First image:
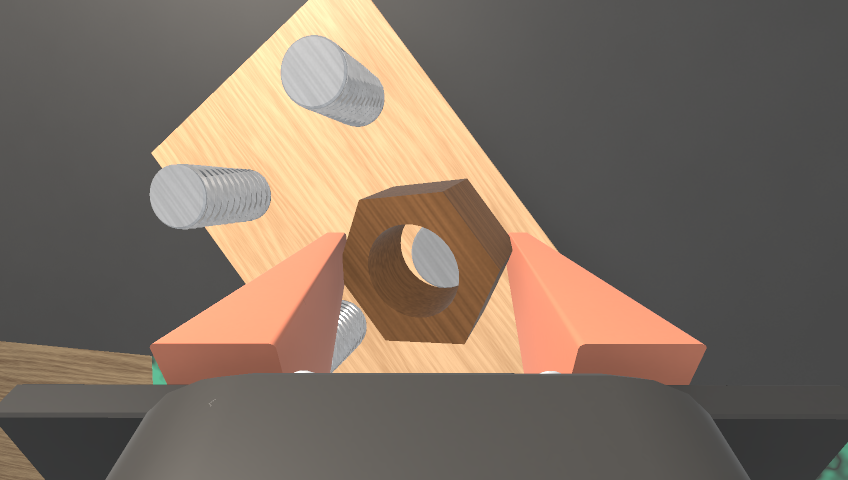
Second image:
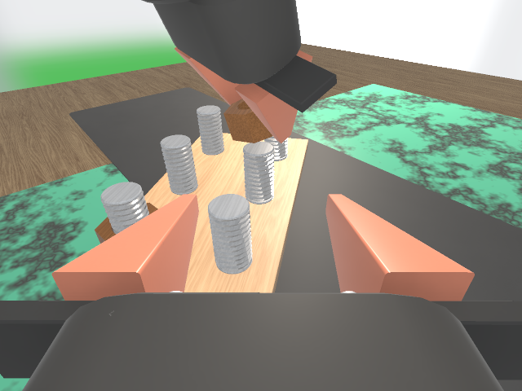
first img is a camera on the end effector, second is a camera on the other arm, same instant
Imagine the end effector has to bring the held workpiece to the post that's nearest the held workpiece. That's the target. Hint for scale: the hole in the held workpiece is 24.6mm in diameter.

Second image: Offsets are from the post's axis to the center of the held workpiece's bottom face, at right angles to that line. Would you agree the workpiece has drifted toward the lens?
No
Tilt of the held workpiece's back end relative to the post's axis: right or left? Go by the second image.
left
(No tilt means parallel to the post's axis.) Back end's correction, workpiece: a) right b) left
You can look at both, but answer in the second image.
a
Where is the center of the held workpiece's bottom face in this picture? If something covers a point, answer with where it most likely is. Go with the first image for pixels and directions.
[439, 248]
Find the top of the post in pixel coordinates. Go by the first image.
[446, 253]
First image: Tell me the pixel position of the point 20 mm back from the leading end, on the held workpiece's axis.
[412, 271]
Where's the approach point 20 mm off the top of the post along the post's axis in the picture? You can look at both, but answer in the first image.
[436, 264]
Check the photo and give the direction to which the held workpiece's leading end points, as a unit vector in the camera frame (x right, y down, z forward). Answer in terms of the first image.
[0.37, -0.28, 0.89]
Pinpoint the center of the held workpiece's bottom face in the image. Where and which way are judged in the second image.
[261, 129]
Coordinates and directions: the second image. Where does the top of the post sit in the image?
[258, 147]
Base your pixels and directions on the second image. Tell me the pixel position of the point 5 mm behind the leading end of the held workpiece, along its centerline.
[259, 123]
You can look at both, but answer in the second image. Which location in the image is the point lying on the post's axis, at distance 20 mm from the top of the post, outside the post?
[257, 121]
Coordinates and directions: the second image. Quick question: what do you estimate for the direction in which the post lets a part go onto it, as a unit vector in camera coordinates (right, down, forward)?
[0.02, 0.81, 0.58]
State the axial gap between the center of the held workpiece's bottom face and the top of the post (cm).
1.3 cm
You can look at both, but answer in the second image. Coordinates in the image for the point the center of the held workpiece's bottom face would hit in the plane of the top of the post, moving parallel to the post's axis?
[261, 146]
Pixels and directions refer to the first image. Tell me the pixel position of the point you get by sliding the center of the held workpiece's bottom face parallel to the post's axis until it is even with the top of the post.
[445, 242]
